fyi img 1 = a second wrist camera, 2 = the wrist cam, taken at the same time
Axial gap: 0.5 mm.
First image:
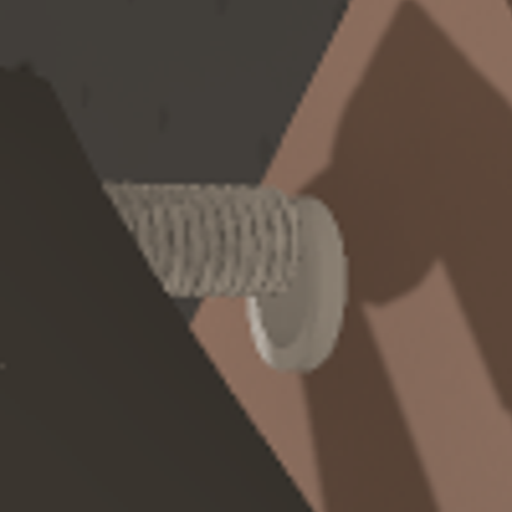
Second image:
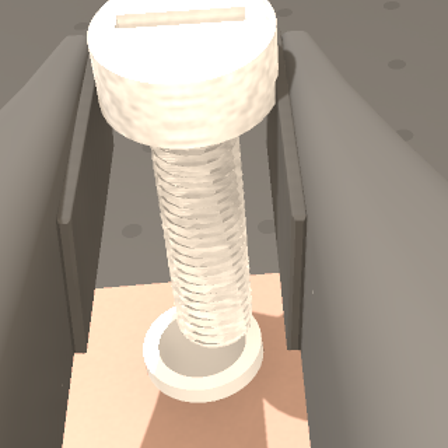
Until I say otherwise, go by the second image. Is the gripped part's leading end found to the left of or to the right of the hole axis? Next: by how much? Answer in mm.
2.3 mm right
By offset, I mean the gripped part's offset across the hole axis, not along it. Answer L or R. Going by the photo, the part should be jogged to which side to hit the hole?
L
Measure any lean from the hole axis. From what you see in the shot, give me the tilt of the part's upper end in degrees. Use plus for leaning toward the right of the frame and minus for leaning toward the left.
3°
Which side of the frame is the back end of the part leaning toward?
Right
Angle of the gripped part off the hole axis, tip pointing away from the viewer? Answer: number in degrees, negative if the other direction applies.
+4
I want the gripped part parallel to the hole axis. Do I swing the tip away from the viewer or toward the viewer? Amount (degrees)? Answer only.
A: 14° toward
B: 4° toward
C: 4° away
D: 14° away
B
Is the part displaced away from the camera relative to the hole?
Yes
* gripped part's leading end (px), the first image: (274, 242)
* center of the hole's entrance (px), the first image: (282, 283)
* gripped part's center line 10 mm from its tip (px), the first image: (172, 240)
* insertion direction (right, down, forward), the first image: [0.95, 0.02, 0.30]
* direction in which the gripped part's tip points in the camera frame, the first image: [0.92, 0.00, 0.38]
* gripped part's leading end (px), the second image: (215, 319)
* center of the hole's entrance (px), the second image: (201, 342)
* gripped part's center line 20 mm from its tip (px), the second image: (202, 210)
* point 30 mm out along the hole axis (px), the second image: (164, 159)
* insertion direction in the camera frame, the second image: [0.14, 0.79, 0.59]
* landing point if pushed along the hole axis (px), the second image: (215, 322)
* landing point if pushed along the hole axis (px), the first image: (279, 242)
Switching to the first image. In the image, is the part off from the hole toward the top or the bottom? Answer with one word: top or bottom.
top
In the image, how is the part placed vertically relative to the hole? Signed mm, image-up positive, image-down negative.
+3.6 mm
